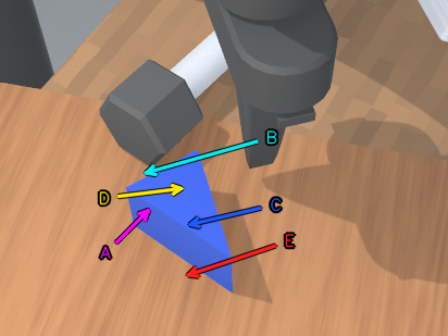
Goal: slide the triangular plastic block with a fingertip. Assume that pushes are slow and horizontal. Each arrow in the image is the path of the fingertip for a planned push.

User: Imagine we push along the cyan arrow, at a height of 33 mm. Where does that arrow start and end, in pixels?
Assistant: From (256, 141) to (146, 172)

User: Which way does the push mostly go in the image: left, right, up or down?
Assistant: left

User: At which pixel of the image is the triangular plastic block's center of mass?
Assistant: (186, 216)

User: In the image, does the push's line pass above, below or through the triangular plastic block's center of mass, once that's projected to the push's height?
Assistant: Above it

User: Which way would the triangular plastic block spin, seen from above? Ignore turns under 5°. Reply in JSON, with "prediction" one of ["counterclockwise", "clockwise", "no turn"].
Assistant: {"prediction": "counterclockwise"}
